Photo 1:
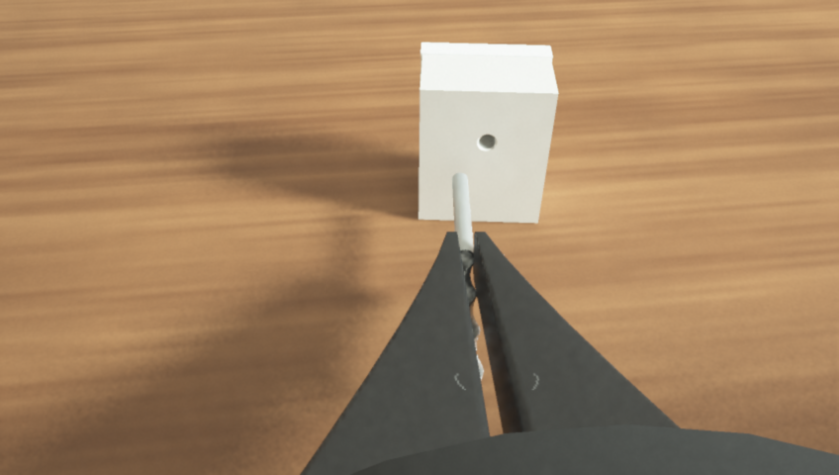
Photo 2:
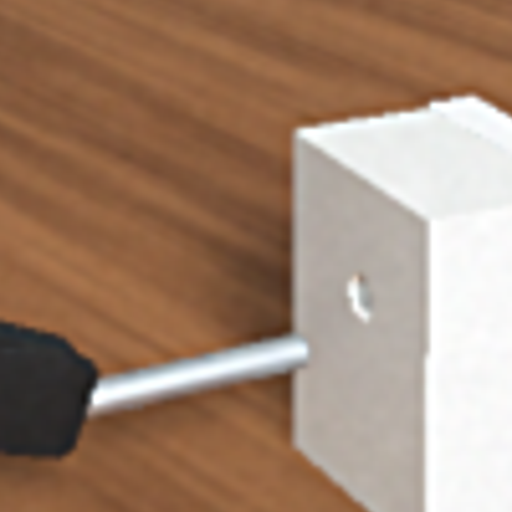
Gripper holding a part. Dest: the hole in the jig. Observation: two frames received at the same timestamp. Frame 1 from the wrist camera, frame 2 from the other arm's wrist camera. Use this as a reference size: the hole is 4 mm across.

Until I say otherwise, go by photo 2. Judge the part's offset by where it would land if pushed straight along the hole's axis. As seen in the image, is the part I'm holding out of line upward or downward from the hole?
downward

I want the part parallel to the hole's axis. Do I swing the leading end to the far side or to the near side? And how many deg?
2 degrees to the near side

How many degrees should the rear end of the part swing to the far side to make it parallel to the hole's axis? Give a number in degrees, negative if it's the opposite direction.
2

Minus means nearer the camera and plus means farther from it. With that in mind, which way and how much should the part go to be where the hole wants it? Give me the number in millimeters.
-9 mm

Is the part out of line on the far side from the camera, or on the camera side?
On the far side from the camera, 9 mm.

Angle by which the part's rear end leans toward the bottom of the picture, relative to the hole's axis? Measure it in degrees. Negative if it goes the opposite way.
2
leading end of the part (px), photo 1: (459,178)
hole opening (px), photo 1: (487,142)
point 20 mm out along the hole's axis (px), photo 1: (490,195)
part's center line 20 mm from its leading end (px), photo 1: (463,234)
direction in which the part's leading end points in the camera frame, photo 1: [0.00, -0.67, 0.74]
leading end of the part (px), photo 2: (303,350)
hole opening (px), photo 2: (361,296)
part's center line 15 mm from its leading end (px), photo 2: (174,380)
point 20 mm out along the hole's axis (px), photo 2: (183,330)
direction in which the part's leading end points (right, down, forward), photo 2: [0.86, -0.18, 0.48]
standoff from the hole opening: 4 mm
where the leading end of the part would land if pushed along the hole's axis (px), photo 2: (335,344)
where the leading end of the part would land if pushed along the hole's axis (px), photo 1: (459,168)

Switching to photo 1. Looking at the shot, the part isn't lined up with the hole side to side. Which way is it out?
Left

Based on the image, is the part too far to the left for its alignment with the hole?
Yes
